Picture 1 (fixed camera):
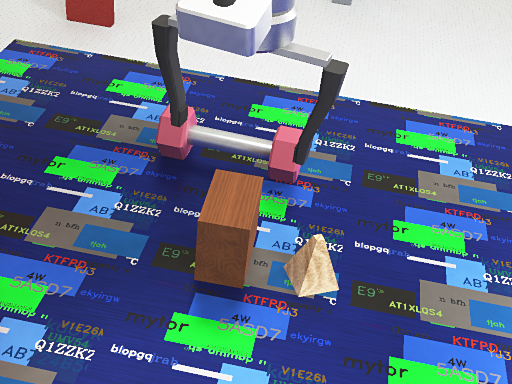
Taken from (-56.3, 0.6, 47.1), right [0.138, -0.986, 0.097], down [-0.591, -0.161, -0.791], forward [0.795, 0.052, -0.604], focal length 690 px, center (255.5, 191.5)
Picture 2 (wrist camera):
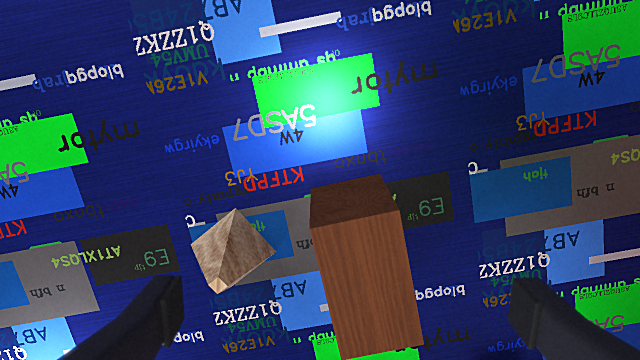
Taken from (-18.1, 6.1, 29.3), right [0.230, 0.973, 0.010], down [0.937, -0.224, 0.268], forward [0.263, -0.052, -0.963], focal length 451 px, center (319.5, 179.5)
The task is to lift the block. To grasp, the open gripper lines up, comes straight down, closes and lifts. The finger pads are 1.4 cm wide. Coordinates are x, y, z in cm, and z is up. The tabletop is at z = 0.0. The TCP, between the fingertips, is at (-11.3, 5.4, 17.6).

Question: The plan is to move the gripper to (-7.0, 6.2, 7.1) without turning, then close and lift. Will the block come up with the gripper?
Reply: Yes

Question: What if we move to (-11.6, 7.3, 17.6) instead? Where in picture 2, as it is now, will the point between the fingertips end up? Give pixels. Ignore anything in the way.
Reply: (408, 273)

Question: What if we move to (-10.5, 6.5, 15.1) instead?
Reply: (376, 272)

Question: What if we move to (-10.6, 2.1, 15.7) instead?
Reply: (251, 306)

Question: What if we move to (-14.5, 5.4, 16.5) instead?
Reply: (321, 185)
